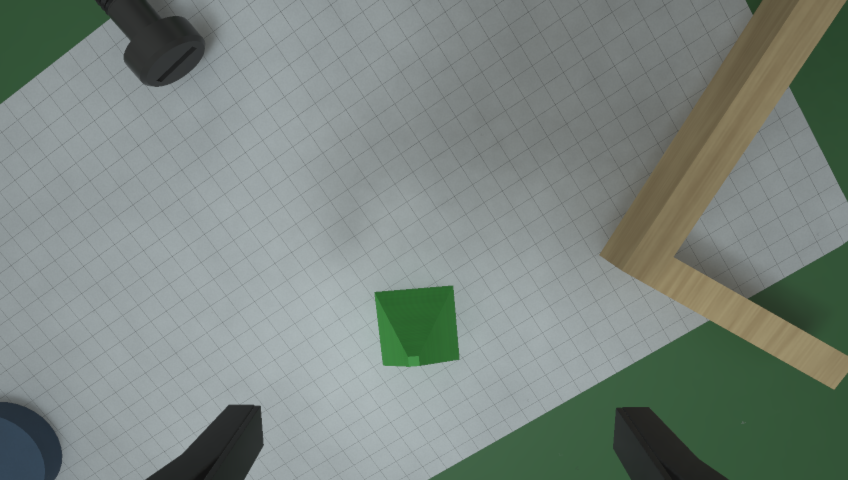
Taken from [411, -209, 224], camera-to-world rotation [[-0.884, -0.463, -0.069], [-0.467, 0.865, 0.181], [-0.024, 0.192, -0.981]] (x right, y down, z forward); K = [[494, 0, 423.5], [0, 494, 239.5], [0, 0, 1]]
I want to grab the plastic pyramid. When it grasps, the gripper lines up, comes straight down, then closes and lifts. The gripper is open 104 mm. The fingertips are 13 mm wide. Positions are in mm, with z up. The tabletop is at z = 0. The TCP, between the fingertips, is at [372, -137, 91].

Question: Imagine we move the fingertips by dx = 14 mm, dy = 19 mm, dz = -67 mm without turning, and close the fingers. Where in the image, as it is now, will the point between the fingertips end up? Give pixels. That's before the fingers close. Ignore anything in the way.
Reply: [388, 361]

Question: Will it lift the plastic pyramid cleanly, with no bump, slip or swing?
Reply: Yes.

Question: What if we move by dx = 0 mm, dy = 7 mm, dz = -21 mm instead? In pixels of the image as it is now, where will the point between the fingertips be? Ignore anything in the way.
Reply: [426, 407]

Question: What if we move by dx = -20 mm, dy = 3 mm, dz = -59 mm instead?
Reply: [475, 373]
